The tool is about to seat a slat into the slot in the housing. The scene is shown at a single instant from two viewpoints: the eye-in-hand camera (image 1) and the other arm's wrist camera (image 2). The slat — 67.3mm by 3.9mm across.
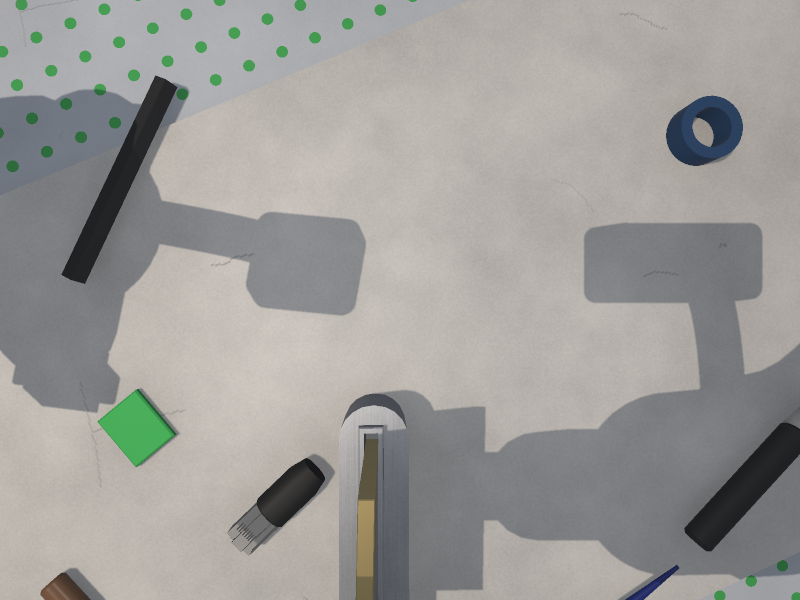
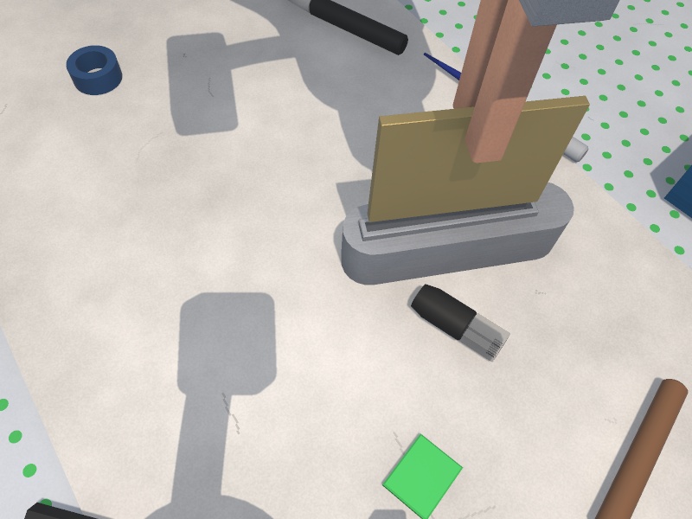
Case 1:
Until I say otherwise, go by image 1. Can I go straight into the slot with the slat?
Yes. It's lined up and straight, so guide it straight in.
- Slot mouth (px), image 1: (371, 535)
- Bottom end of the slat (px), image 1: (370, 543)
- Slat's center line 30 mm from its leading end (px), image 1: (367, 595)
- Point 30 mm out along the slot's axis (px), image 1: (368, 584)
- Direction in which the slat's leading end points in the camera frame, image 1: [-0.03, 0.01, 1.00]
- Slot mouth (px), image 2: (450, 215)
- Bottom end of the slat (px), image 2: (453, 207)
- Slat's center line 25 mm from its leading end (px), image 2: (467, 166)
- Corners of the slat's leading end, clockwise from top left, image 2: (367, 214), (534, 193), (537, 201), (369, 222)
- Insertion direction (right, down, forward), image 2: [-0.04, 0.50, 0.86]
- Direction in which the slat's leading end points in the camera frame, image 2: [-0.05, 0.50, 0.86]
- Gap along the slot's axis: 5.0 mm
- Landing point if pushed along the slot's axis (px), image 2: (450, 215)
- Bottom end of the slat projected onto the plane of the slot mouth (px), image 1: (370, 536)
